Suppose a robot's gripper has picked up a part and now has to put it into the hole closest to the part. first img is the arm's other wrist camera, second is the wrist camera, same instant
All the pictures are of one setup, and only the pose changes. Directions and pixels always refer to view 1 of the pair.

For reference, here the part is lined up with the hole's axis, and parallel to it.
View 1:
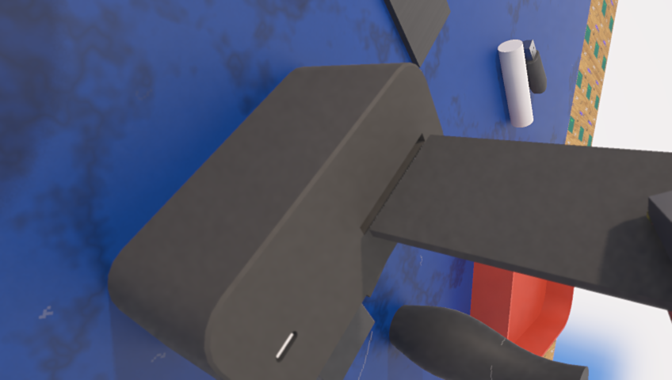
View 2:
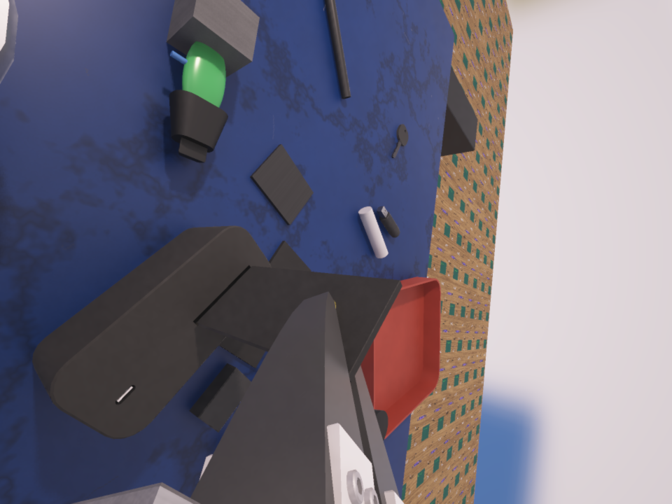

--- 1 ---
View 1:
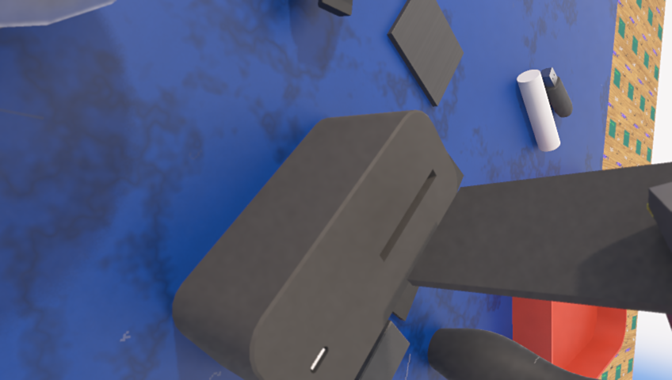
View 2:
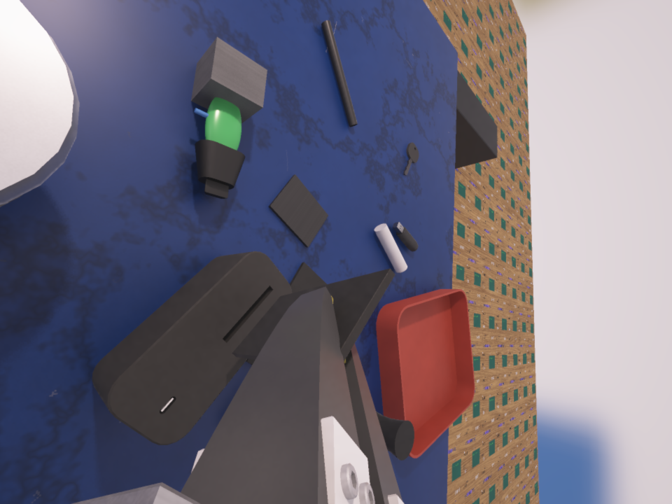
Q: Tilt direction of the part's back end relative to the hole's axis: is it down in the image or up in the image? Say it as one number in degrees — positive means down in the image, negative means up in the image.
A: -7
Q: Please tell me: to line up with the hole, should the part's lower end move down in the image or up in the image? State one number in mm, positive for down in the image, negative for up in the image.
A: -5.8
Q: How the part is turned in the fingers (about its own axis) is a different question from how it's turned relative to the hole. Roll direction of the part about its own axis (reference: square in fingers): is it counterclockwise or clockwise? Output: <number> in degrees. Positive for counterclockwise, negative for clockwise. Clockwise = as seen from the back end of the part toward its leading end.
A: 0
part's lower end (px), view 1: (437, 233)
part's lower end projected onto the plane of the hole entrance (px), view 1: (409, 229)
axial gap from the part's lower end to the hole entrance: 11.6 mm

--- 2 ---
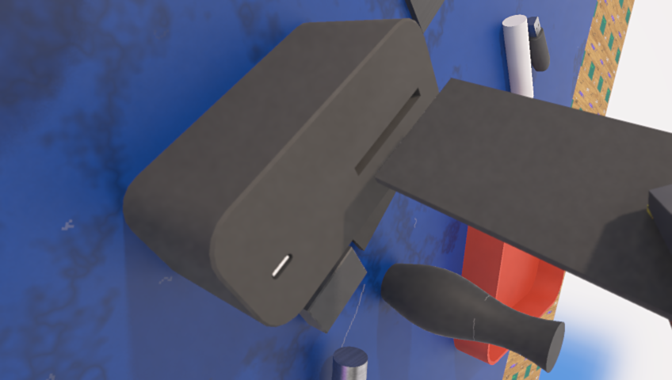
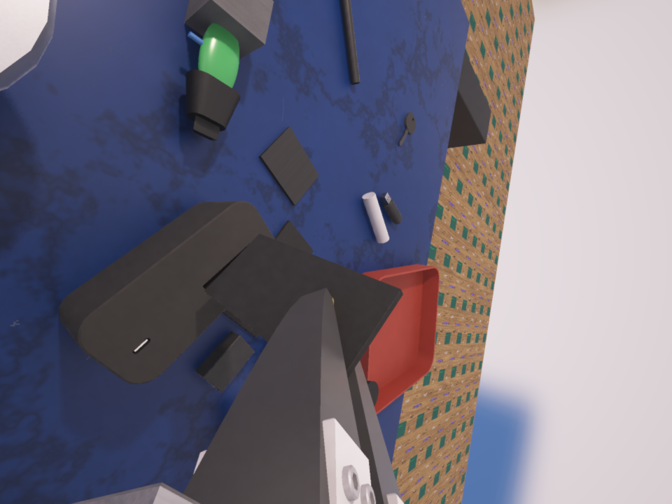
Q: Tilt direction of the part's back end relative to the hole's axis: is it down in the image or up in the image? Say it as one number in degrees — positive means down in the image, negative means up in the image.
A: 10
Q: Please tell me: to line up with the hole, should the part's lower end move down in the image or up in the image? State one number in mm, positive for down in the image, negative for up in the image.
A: 1.3
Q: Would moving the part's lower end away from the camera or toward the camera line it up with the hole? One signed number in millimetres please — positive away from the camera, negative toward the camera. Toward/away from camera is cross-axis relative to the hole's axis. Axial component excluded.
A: 7.0
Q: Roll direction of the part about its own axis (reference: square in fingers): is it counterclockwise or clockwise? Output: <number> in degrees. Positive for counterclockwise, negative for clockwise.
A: 8
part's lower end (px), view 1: (414, 128)
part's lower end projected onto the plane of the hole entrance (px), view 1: (378, 123)
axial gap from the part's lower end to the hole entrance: 13.6 mm

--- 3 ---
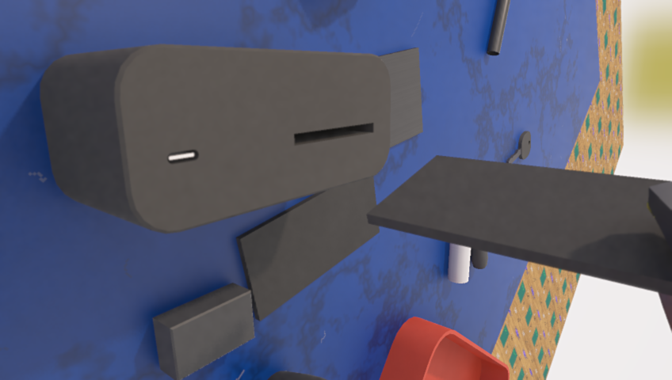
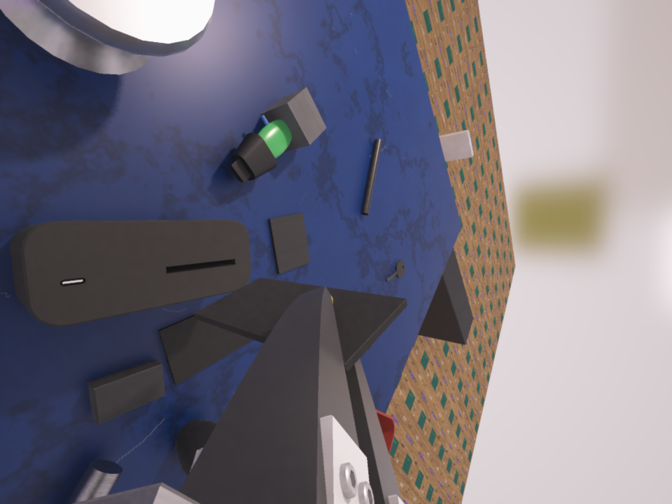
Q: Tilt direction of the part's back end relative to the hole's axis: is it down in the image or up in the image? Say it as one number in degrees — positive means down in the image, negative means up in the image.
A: 0
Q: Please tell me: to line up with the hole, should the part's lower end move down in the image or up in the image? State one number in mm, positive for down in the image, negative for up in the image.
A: -14.2
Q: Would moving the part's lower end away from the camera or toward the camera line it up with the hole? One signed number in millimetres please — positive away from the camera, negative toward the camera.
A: -2.5
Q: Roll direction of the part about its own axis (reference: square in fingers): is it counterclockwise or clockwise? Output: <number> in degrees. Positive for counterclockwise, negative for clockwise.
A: -19
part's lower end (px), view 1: (404, 186)
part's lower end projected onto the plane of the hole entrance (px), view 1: (337, 175)
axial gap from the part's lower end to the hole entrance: 26.9 mm
